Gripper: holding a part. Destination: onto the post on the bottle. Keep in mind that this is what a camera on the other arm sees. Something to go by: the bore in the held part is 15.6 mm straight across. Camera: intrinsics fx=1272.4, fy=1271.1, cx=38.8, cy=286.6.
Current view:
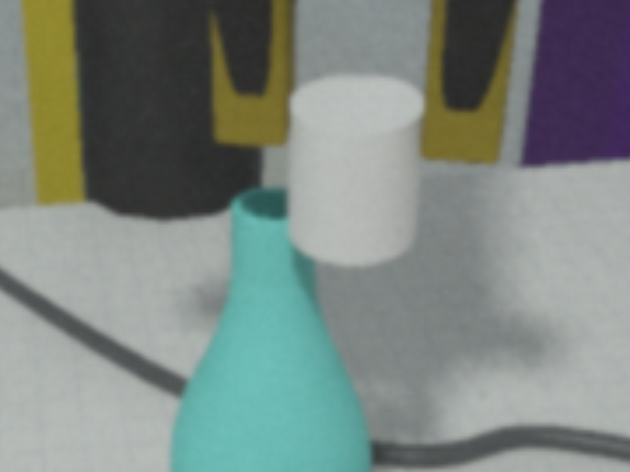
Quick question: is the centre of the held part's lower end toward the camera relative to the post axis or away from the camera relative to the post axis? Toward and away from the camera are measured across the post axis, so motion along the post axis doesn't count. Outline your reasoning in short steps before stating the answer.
Lower end at (351, 232), post at (274, 204)
Gap along the axis ≈ 1.0 mm
Pushed straight on, it lands at (350, 238)
Its miss has a component of 32.2 px toward the camera
Scale that way ≈ 2.84 px/mm
Offset = 32.2 / 2.84 = 11.3 mm
So: toward
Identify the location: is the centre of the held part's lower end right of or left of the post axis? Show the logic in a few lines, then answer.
Lower end at (351, 232), post at (274, 204)
Gap along the axis ≈ 1.0 mm
Pushed straight on, it lands at (350, 238)
Its miss has a component of 77.3 px right
Scale that way ≈ 6.54 px/mm
Offset = 77.3 / 6.54 = 11.8 mm
So: right
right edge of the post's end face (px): (317, 205)
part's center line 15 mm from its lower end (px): (355, 144)
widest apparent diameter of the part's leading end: 126 px
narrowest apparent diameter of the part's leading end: 66 px
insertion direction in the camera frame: [0.07, 0.87, 0.48]
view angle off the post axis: 64 degrees
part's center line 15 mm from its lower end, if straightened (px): (356, 140)
